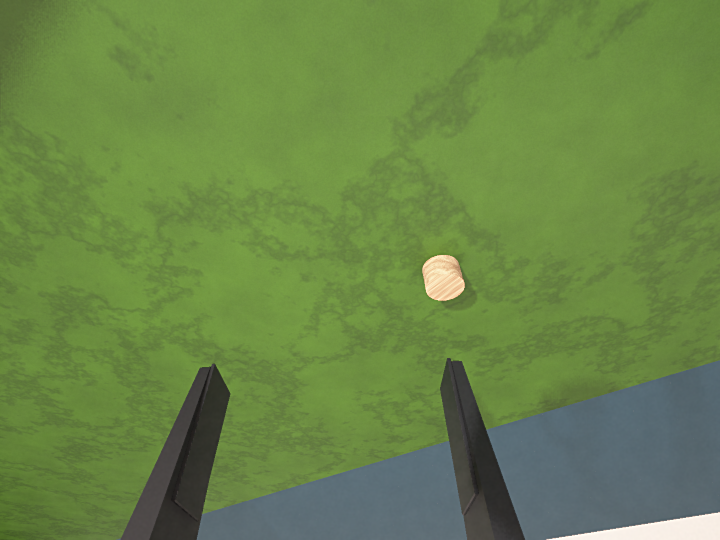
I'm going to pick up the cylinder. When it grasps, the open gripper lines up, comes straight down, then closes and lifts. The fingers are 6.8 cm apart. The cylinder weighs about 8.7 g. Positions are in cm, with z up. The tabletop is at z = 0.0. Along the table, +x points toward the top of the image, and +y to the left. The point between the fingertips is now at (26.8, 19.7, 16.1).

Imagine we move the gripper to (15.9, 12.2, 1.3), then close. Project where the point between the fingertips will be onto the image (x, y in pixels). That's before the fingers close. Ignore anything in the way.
(443, 279)

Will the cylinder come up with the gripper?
Yes

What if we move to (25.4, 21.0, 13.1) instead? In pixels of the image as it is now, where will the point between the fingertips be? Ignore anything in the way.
(304, 329)

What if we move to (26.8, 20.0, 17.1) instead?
(322, 408)
